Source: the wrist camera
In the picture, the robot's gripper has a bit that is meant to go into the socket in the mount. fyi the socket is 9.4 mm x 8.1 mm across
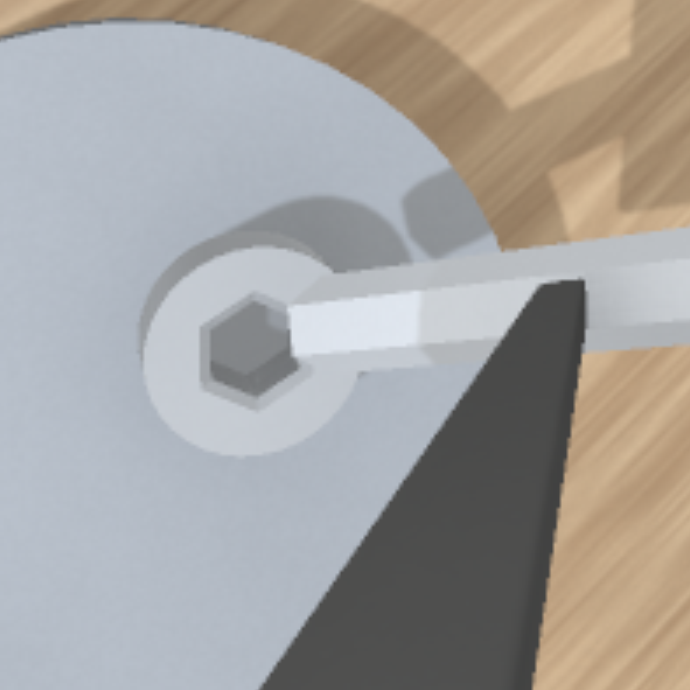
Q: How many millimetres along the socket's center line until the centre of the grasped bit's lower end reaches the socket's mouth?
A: Can't tell exactly when looking along the axis: roughly 0 to 12 mm. A look from the side would help.
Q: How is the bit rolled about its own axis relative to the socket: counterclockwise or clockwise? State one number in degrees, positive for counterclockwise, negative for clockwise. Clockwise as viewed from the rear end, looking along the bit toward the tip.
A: 0.0
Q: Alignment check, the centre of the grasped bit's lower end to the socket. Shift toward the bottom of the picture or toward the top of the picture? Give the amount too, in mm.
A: Down, 3.9 mm
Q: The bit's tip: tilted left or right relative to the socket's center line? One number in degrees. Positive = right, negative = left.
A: -29.8
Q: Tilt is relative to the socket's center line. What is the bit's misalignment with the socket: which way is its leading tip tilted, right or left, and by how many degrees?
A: Left, 29.8 degrees
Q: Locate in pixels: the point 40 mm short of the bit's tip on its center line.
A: (648, 289)
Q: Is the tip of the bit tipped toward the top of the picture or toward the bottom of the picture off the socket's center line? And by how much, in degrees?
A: Down, 11.0 deg
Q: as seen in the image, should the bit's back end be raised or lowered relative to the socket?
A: it should be lowered.
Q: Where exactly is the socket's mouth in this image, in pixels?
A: (256, 351)
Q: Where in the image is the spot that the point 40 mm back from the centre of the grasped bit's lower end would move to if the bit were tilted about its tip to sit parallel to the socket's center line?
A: (405, 439)
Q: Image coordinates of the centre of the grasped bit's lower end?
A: (321, 325)
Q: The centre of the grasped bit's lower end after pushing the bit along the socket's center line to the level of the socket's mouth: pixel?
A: (308, 306)
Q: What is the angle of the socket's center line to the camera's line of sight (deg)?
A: 13.9 deg
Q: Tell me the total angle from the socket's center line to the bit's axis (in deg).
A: 32.2 deg
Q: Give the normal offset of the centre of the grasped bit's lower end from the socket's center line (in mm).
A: 6.1 mm
